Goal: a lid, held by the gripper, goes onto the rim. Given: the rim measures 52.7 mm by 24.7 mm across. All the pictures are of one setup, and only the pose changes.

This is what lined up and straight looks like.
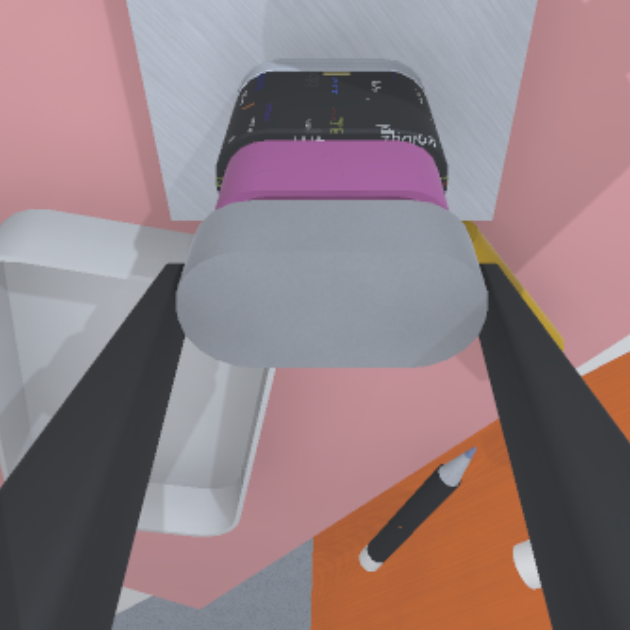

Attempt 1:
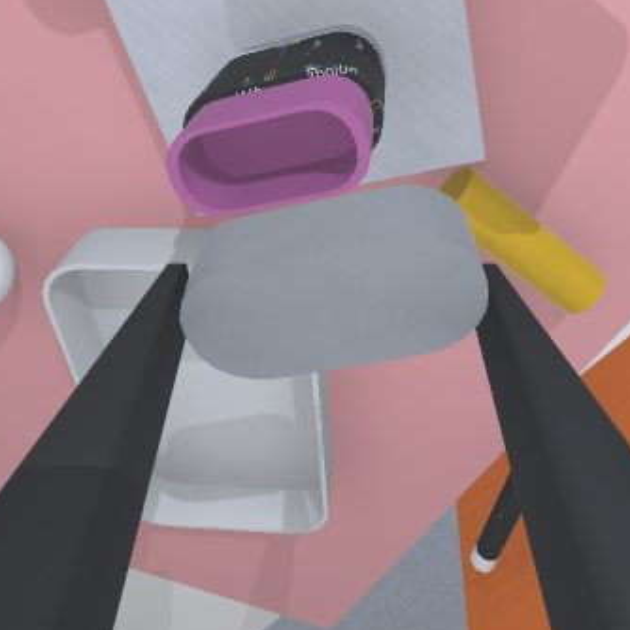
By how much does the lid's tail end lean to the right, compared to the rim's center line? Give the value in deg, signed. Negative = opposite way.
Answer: 6.4
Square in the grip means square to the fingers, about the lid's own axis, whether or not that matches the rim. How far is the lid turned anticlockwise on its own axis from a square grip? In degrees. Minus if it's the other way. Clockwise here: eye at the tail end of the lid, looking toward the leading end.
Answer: 13.7
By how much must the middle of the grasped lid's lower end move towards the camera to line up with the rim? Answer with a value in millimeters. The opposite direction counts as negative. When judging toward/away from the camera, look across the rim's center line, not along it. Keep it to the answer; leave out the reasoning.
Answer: 0.8

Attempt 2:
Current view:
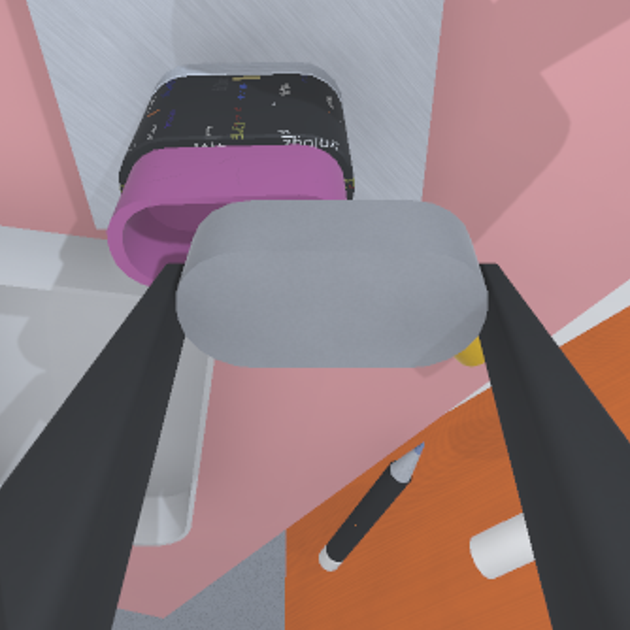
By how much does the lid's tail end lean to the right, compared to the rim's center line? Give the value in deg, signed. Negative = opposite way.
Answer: -3.1
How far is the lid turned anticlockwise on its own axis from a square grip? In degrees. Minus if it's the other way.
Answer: 0.0
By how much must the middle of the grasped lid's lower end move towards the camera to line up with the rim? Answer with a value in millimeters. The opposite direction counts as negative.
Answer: -2.4

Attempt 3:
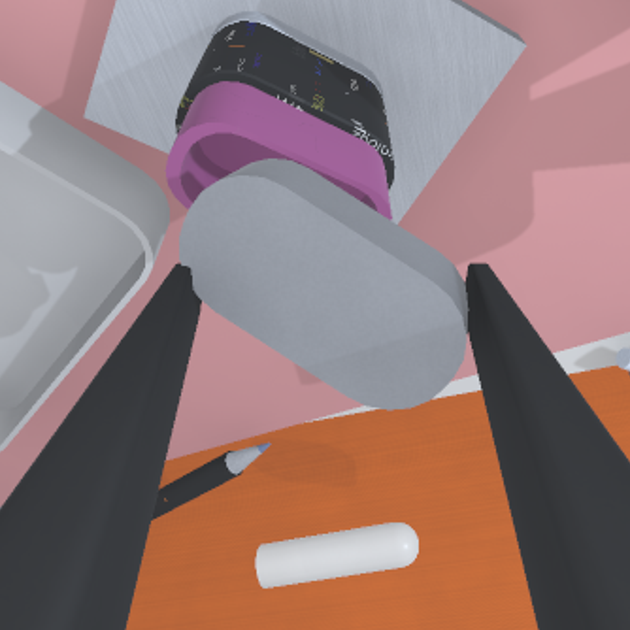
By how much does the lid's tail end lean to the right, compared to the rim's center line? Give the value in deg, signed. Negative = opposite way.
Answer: -14.3
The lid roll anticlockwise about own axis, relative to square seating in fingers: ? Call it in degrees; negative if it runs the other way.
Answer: -30.2
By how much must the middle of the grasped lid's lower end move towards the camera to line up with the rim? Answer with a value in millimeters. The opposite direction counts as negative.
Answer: 5.3

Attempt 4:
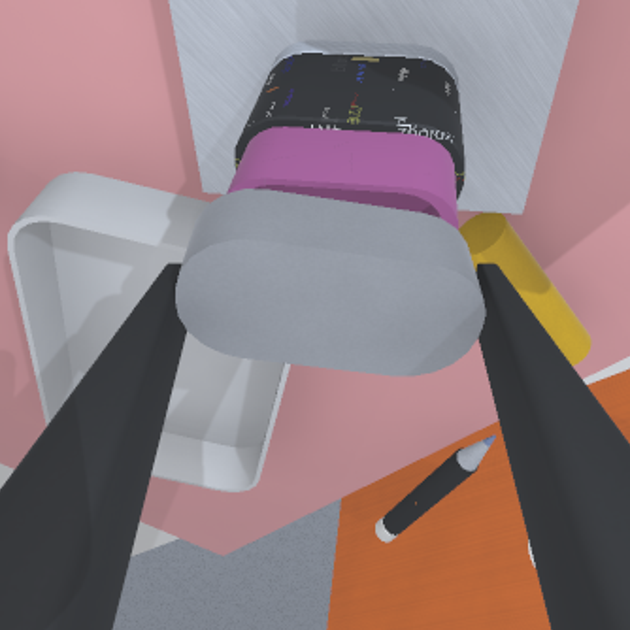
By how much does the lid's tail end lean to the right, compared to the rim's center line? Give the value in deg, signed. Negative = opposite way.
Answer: 6.3
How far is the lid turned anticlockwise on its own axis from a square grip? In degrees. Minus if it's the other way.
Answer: -10.1

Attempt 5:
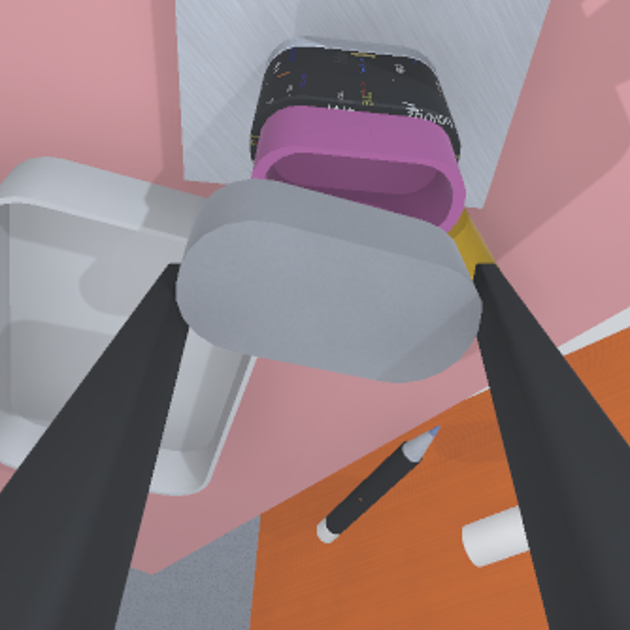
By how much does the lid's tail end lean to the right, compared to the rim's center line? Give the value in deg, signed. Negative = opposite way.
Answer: 3.7
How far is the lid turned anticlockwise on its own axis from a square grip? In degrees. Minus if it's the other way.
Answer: -18.3
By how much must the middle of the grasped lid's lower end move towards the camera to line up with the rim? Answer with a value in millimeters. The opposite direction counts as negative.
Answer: -0.7

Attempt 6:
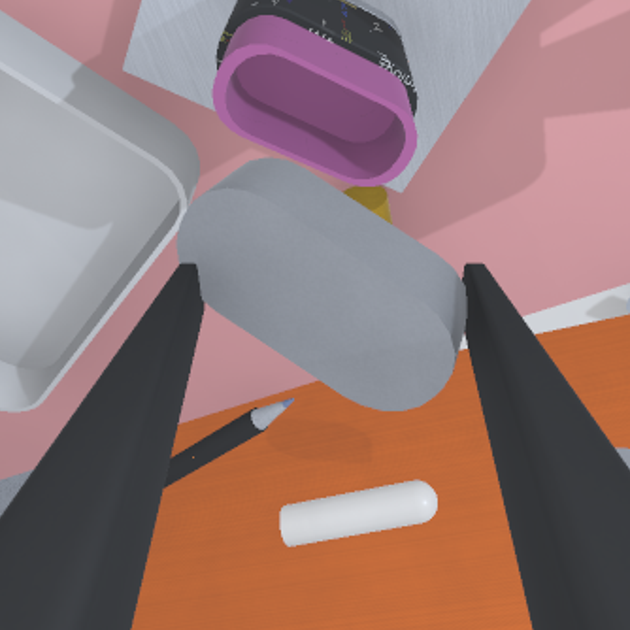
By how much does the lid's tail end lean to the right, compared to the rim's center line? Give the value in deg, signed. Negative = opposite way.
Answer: -20.2
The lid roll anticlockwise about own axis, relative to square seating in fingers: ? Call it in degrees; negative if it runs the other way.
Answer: -27.1
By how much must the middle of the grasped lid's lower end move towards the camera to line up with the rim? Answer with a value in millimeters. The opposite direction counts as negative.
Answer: 13.6

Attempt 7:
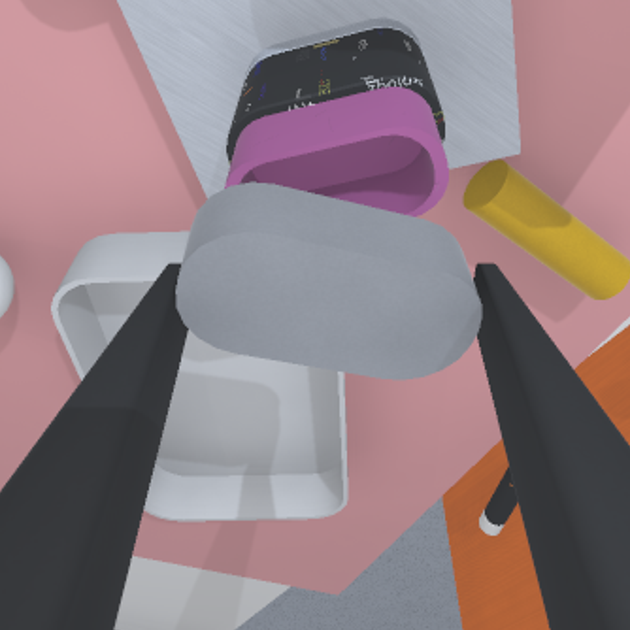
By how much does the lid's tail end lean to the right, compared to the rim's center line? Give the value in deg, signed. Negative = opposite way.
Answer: 2.4
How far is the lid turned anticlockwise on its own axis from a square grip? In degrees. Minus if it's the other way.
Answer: -16.7
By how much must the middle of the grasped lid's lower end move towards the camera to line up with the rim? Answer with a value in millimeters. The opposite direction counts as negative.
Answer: 4.2
